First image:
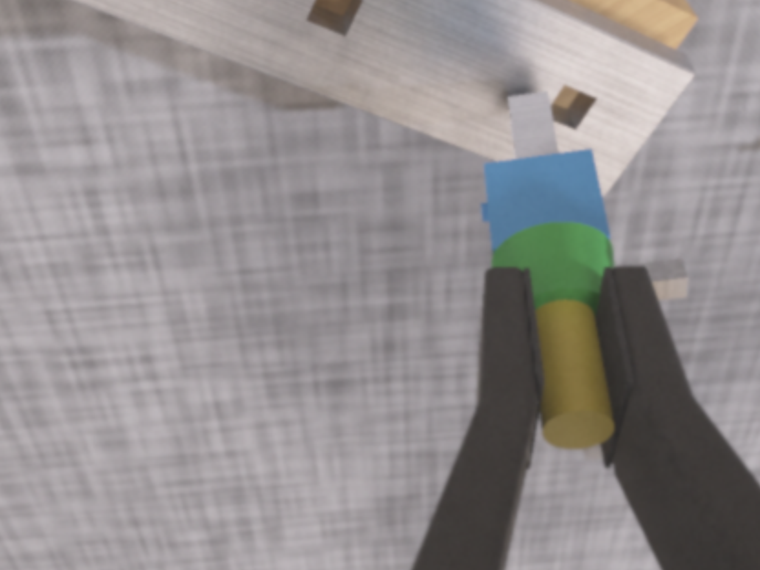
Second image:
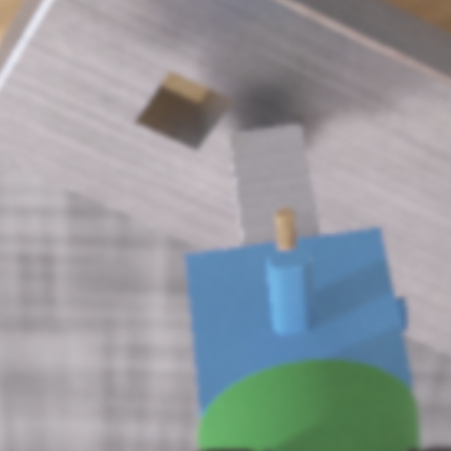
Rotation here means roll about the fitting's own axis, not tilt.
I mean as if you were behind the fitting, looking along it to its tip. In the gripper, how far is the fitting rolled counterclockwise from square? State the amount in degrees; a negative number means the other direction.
9.0
